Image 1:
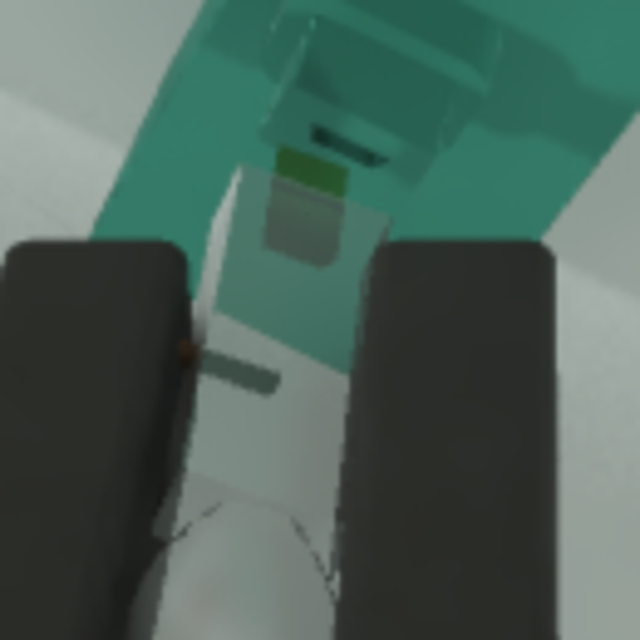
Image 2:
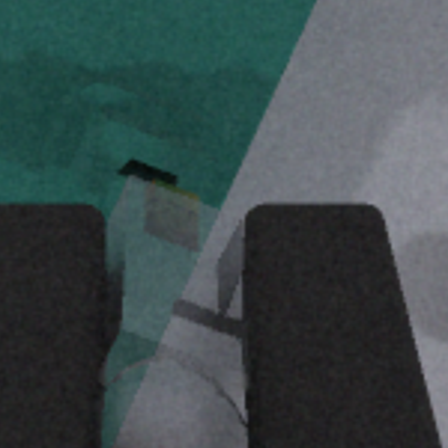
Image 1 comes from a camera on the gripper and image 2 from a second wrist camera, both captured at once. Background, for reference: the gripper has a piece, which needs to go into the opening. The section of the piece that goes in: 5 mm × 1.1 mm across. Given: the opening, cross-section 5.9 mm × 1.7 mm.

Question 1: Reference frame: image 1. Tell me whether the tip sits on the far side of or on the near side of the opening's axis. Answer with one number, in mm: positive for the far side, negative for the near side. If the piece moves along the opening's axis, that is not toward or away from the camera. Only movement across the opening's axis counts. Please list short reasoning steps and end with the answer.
Image 1: tip at [310, 162], opening at [345, 147]
Image 2: tip at [174, 191], opening at [150, 175]
Let g be the gap along the axis, d the offset away from image 1's camera, and s the offset to the right in image 1
s ≈ -1.8 mm
In image 1 it looks 1.6 mm out along the axis: 0.8 g + 0.6 d = 1.6
In image 2 it looks 2.3 mm out along the axis: 0.33 g - 0.58 d - 0.75 s = 2.3
Solving: g = 2.3 mm, d = -0.4 mm
Answer: -0.4

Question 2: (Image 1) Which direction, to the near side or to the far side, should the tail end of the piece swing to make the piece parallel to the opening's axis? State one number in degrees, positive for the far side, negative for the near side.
15

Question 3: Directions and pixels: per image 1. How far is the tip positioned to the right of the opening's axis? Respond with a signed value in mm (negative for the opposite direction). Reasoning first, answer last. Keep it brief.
Tip at [310, 162], opening at [345, 147]
Gap along the axis ≈ 2.3 mm
Pushed straight in, it lands at [321, 134]
Its miss has a component of 27.2 px left
Scale that way ≈ 15.1 px/mm
Offset = 27.2 / 15.1 = 1.8 mm
Answer: -1.8

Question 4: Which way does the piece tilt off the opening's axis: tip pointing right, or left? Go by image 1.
Left
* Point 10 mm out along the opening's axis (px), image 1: [298, 276]
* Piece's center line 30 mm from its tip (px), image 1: [251, 553]
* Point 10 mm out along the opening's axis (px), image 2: [175, 207]
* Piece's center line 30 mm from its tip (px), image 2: [174, 390]
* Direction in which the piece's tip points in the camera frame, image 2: [0.00, -0.55, 0.84]
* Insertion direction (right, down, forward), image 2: [-0.22, -0.36, 0.91]
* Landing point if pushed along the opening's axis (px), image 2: [168, 184]
